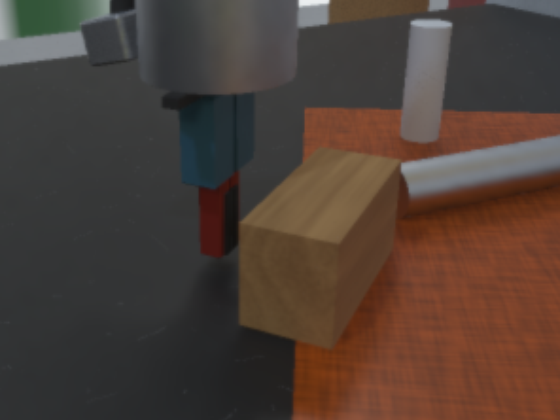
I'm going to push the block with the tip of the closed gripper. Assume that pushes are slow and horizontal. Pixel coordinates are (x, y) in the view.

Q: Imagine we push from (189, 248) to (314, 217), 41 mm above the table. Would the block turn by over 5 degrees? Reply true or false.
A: true
